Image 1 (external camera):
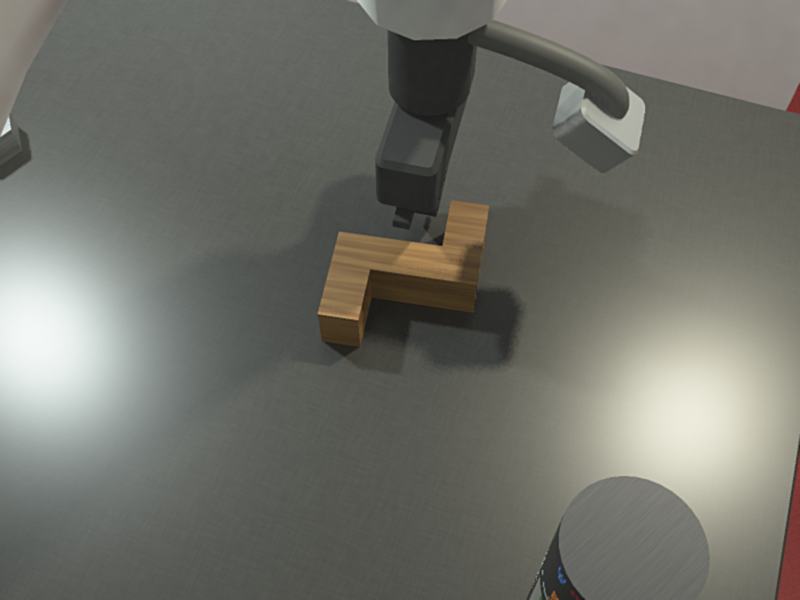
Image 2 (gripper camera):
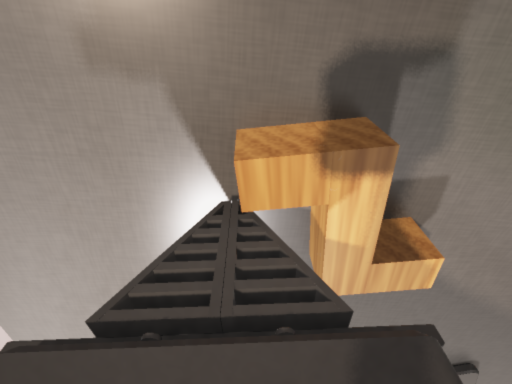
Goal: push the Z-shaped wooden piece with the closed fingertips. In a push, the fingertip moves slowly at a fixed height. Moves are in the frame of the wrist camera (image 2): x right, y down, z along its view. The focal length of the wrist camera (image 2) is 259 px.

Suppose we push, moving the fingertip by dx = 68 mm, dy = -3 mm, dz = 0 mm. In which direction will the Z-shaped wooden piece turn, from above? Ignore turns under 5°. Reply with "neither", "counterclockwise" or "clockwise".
neither

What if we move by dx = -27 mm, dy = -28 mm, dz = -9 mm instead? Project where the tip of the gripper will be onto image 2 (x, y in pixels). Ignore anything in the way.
[171, 153]

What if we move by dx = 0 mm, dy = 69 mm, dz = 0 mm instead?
[233, 356]
